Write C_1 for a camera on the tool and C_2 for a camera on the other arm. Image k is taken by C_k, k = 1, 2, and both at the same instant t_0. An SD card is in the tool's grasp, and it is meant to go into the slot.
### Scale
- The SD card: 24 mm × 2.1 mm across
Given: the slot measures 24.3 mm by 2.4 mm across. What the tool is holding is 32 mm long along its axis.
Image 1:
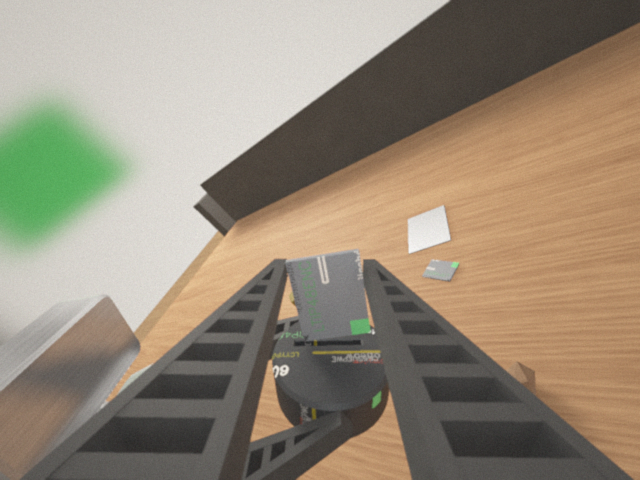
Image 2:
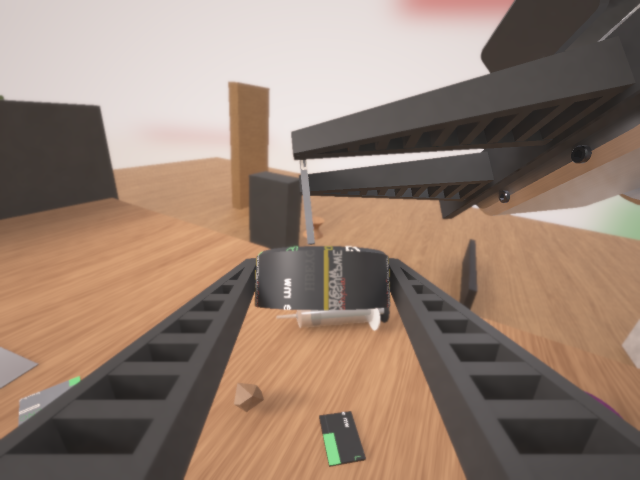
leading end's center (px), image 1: [337, 335]
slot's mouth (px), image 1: [328, 342]
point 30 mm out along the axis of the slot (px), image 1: [326, 273]
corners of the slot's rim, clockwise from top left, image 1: [295, 340], [360, 339], [361, 344], [294, 345]
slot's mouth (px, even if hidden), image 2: [310, 254]
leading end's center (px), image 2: [311, 244]
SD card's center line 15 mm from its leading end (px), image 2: [307, 200]
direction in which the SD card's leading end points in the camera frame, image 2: [0.10, 0.99, -0.02]
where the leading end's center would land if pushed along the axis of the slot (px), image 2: [311, 255]
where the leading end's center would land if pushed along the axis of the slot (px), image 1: [337, 342]

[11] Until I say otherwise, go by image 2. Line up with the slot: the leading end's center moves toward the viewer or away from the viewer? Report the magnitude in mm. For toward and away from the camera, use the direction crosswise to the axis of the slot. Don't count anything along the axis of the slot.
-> 3.3 mm toward

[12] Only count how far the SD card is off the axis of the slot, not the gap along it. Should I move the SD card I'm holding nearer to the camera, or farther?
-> I should move it nearer.

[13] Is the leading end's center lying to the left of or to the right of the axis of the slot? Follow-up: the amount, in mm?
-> 0.5 mm right

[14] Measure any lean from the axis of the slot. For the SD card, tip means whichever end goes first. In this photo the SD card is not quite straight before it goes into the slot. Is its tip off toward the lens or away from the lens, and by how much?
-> Away from the lens, 8°

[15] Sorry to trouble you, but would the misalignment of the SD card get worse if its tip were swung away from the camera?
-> Yes

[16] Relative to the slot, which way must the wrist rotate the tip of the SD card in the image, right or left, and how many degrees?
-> Left, 6 degrees

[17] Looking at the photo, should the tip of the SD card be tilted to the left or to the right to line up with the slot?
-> To the left.

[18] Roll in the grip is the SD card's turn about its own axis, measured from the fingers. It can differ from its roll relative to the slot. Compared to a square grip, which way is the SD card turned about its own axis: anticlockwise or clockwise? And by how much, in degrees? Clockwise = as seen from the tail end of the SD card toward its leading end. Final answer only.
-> 0°

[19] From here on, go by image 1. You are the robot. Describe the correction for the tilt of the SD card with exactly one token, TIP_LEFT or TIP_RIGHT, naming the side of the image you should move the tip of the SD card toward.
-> TIP_LEFT

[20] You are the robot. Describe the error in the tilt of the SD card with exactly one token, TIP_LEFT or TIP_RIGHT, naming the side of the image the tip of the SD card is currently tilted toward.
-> TIP_RIGHT
